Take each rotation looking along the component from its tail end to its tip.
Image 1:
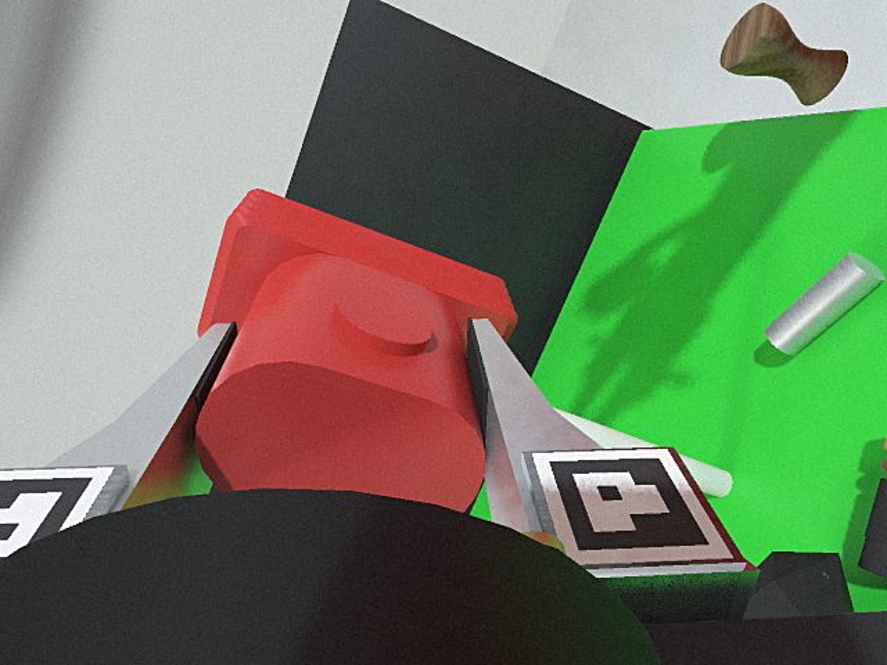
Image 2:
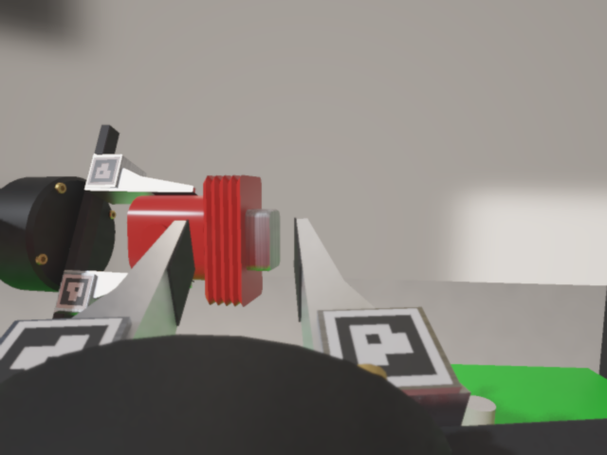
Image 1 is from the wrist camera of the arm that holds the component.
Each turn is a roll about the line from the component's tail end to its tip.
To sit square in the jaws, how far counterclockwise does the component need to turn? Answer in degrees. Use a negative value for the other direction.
+22
